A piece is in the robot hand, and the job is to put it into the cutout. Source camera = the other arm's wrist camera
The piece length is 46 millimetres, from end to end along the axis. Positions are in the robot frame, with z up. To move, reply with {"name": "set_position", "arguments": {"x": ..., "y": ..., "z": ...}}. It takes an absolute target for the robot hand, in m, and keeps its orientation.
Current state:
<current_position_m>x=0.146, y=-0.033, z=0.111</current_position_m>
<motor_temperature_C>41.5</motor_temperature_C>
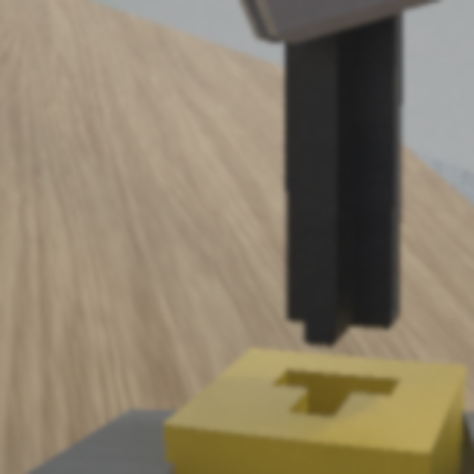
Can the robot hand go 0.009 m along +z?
{"name": "set_position", "arguments": {"x": 0.146, "y": -0.033, "z": 0.120}}
